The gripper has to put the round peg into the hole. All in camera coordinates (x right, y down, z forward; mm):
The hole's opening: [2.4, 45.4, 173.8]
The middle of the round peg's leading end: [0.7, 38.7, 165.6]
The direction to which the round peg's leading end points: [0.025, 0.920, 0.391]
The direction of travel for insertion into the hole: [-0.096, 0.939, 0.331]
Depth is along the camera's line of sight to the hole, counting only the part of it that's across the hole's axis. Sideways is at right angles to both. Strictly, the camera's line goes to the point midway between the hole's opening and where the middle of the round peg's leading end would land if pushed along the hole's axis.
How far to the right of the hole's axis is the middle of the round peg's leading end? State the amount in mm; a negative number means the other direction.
-2.1
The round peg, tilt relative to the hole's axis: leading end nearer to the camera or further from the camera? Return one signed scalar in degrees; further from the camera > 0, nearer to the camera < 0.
+4
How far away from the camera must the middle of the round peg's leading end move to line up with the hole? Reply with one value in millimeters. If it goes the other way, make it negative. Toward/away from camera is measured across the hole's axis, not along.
+5.8
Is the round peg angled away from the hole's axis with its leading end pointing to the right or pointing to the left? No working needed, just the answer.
right
